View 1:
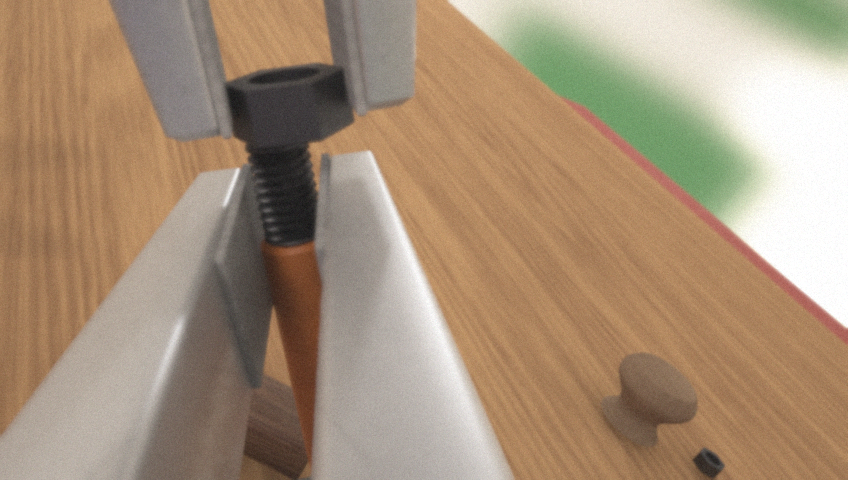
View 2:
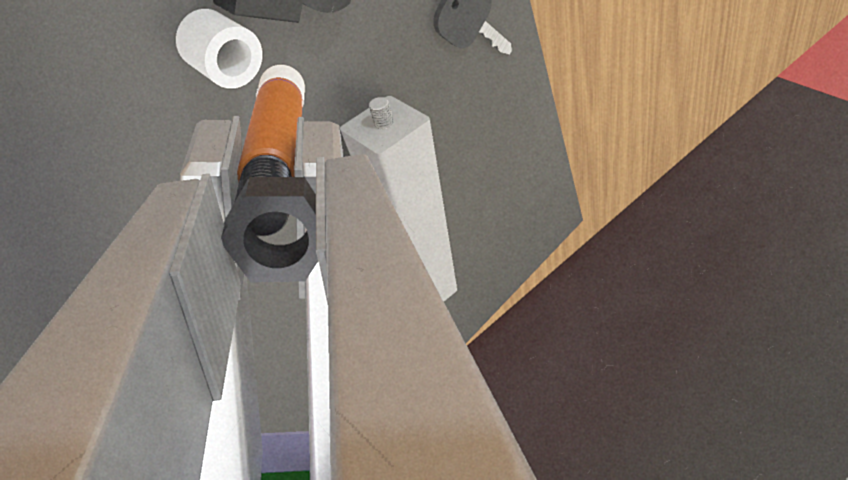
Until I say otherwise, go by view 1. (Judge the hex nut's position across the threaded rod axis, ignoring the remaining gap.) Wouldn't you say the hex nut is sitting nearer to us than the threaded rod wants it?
Yes

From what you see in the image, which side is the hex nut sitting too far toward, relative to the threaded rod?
The right

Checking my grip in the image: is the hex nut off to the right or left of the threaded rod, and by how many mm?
Right, 2.4 mm

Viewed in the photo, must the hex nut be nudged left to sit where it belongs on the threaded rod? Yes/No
Yes
